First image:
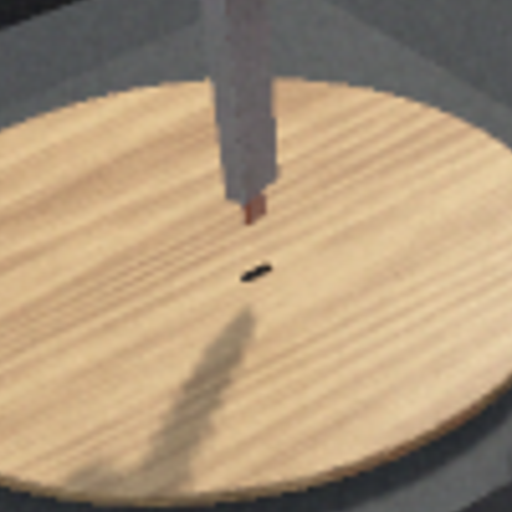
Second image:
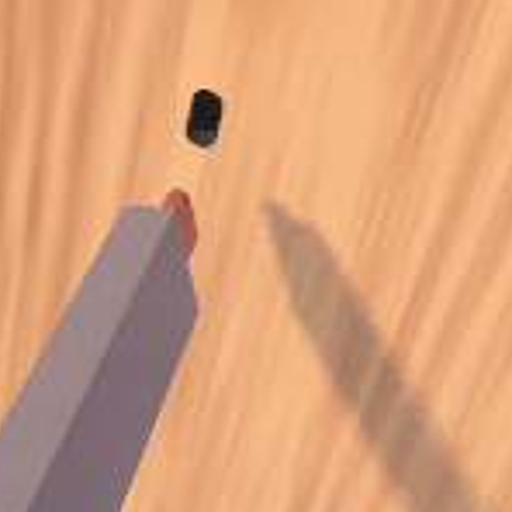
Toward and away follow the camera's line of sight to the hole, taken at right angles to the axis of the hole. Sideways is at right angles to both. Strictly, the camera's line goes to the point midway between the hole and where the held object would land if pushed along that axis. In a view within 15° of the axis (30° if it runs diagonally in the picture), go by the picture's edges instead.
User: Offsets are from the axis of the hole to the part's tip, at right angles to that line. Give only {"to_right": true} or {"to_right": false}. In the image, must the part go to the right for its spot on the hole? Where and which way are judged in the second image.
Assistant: {"to_right": false}
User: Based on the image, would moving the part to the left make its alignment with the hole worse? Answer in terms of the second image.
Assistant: No
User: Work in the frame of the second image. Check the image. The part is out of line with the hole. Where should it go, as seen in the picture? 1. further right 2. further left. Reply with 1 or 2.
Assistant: 2
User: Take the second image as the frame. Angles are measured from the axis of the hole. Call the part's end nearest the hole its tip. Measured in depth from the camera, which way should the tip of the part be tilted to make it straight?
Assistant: Toward the camera
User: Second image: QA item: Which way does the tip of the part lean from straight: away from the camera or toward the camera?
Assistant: The tip leans 2° away from the camera.
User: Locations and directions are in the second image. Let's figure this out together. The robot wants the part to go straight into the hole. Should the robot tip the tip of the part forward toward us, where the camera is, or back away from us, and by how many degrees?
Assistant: Forward toward us, 2 degrees.
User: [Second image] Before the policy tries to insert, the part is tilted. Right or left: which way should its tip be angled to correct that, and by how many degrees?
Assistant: Left, 3 degrees
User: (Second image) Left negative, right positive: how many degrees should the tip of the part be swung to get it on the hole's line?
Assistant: -3°
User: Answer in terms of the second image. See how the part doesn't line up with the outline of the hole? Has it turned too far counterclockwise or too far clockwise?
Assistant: counterclockwise
